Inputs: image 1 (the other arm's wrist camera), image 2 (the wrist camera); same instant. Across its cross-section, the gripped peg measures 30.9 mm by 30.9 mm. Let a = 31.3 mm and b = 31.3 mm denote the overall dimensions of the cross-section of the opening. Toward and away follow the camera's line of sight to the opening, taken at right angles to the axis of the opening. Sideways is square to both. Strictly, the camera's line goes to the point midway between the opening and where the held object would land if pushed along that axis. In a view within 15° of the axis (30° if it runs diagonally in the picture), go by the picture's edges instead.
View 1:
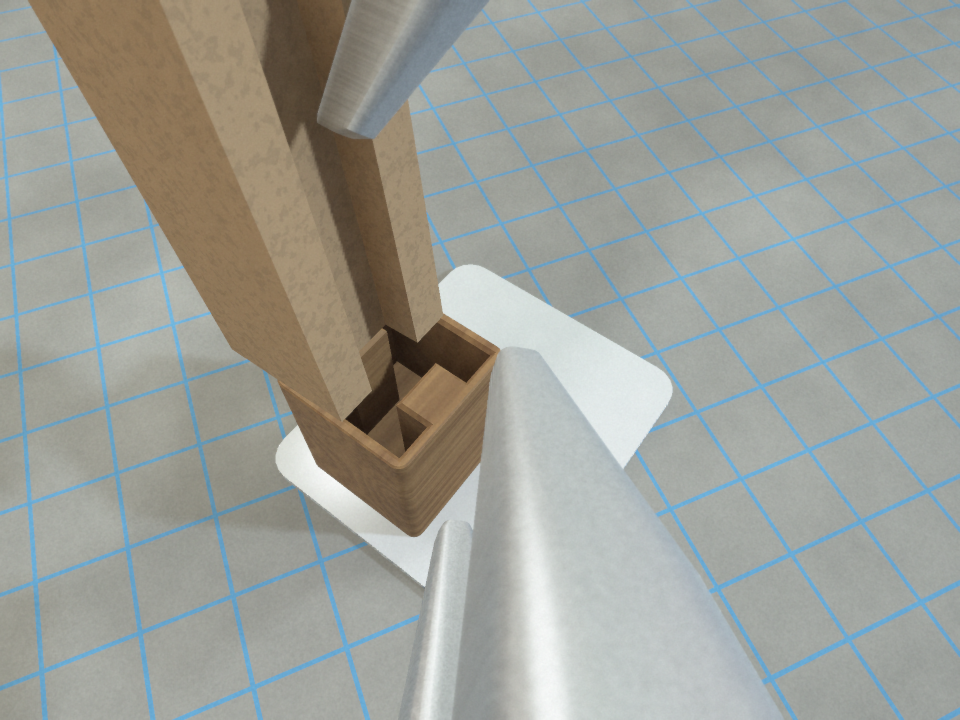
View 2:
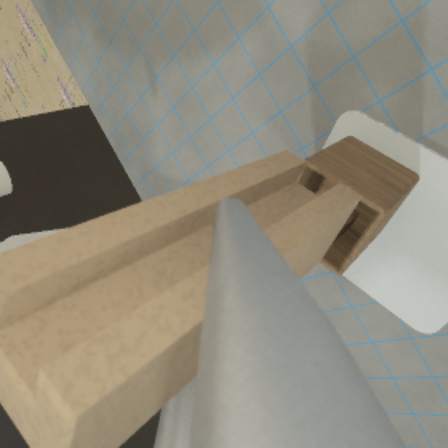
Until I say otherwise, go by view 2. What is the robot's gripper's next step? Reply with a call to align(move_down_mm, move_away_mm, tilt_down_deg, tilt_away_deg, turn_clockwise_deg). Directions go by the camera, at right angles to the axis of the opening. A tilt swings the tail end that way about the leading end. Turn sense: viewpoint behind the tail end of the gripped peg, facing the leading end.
align(7.8, 5.6, 1, 5, 1)
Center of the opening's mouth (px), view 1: [390, 365]
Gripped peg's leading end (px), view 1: [339, 334]
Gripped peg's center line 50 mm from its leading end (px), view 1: [262, 126]
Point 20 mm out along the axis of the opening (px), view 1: [380, 310]
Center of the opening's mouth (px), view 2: [321, 219]
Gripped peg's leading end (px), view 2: [304, 206]
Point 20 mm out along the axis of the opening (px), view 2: [296, 239]
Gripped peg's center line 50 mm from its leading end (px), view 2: [224, 256]
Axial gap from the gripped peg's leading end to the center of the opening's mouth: 11.1 mm
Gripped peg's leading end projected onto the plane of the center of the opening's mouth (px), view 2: [318, 196]
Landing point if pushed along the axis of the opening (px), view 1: [347, 363]
